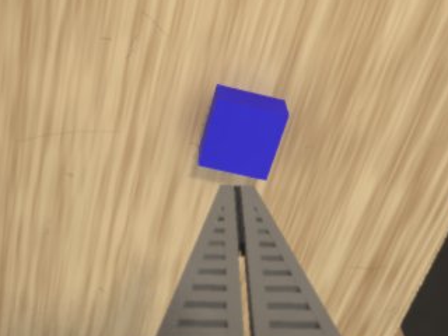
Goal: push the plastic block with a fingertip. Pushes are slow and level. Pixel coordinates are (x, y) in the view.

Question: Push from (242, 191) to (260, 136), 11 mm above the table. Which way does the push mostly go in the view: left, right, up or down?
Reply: up

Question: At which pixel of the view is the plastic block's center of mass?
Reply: (241, 132)

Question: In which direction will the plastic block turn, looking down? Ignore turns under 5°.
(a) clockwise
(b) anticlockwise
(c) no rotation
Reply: b
